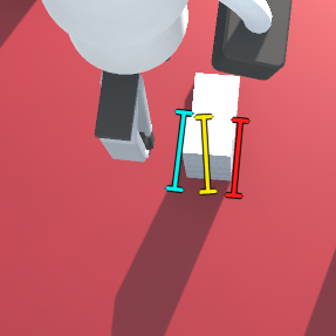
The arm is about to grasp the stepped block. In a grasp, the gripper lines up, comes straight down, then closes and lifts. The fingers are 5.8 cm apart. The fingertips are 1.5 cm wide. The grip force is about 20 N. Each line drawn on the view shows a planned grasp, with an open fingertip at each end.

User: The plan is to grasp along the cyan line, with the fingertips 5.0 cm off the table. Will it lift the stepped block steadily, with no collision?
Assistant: Yes
